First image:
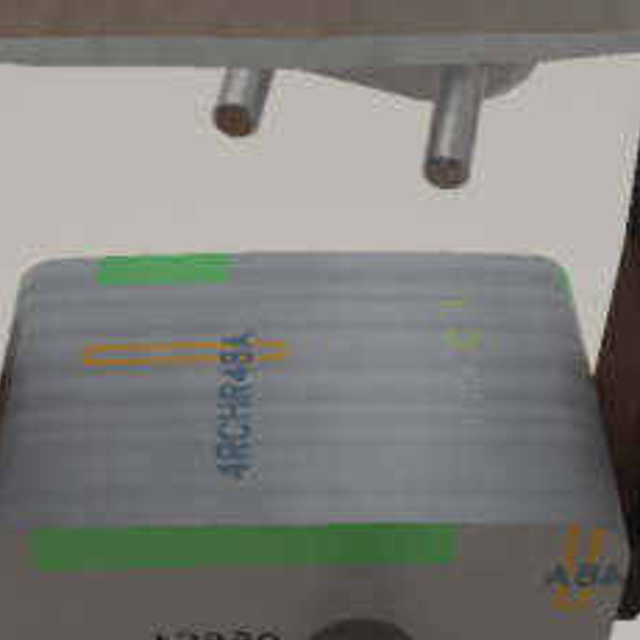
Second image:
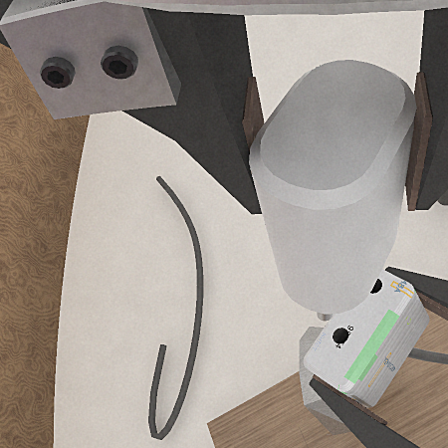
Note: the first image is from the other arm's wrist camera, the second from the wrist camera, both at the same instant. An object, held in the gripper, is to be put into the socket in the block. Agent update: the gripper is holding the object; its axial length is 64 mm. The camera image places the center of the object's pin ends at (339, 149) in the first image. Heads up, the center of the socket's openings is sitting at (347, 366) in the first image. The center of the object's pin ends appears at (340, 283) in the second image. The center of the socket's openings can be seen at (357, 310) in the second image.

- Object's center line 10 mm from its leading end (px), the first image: (358, 74)
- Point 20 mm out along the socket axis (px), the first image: (339, 220)
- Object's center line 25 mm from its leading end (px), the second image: (339, 236)
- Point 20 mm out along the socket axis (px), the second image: (335, 285)
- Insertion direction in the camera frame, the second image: [0.34, 0.41, 0.84]
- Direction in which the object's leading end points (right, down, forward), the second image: [0.02, 0.44, 0.90]
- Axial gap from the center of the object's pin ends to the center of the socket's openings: 2.55 cm
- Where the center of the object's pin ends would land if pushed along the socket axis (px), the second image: (367, 316)
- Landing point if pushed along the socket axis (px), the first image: (349, 326)
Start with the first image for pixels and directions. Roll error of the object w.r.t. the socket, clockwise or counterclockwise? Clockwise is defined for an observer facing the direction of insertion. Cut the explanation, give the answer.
Counterclockwise
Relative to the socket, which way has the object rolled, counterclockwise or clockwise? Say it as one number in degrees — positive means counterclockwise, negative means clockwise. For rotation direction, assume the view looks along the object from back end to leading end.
11.0
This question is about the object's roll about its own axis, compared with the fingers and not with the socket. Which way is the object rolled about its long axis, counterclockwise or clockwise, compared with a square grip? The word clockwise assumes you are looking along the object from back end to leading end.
Clockwise
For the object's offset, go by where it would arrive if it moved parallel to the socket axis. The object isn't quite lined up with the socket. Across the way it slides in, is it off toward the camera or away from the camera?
toward
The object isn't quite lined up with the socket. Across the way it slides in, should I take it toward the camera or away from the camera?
away
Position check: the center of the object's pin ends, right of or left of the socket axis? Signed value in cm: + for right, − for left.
0.03
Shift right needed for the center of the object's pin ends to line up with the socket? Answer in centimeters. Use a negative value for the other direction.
-0.03
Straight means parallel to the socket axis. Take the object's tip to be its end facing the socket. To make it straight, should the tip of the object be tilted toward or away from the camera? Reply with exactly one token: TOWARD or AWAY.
TOWARD
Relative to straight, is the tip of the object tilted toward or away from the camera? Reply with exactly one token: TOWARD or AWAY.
AWAY
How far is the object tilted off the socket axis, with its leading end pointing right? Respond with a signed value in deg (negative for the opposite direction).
-11.8
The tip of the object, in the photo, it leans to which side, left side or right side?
left
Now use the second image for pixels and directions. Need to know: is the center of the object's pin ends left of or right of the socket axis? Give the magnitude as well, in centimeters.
0.33 cm right
